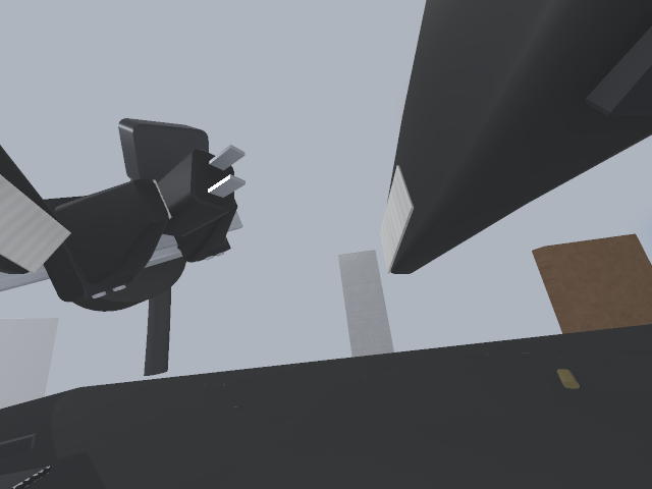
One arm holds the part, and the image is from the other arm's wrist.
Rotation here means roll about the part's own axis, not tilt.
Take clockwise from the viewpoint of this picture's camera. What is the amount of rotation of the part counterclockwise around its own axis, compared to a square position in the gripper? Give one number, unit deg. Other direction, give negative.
-25

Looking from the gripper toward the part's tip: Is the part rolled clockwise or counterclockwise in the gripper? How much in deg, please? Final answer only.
25° counterclockwise

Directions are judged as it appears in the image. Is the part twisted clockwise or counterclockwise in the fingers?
Clockwise
